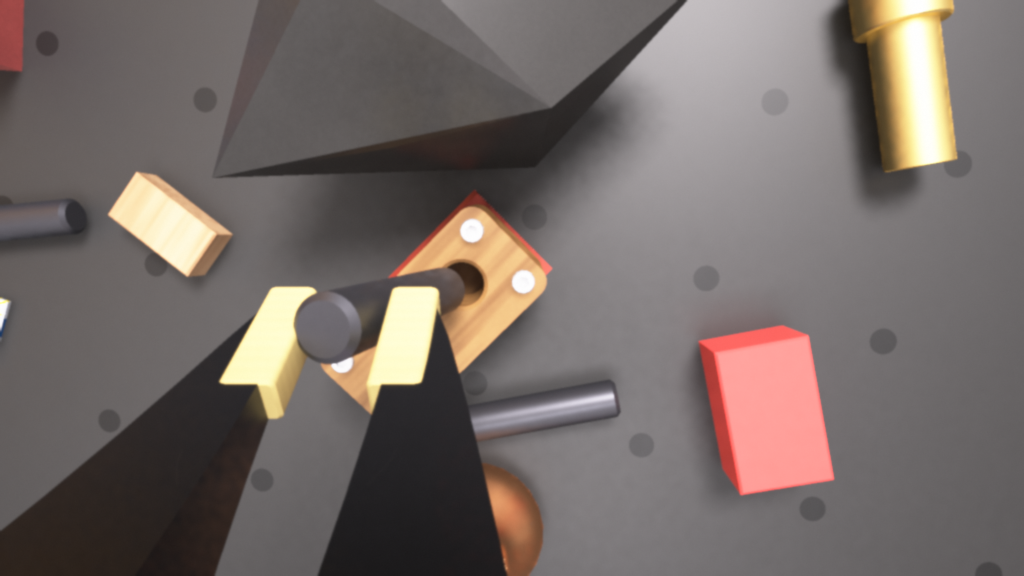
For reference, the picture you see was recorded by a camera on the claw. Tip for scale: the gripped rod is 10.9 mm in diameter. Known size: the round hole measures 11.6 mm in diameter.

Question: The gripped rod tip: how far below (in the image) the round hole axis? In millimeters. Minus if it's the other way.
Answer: -0.5
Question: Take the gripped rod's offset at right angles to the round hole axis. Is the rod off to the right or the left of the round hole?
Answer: It's off to the left.
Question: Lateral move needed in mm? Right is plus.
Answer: 3.3 mm
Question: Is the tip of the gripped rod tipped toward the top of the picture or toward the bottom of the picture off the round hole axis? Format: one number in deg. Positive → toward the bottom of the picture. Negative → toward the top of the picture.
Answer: 3
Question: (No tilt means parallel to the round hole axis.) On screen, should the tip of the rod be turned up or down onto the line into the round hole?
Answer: up
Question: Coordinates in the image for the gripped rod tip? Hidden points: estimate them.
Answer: [443, 289]
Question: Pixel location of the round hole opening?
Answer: [461, 284]
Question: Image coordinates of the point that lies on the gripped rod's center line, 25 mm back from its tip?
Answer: [406, 302]
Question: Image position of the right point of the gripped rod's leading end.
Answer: [461, 290]
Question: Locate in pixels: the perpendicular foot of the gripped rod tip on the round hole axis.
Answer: [457, 292]
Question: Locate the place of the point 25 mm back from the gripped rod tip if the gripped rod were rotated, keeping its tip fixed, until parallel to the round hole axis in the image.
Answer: [430, 309]
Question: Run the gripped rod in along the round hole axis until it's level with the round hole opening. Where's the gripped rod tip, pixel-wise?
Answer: [448, 283]
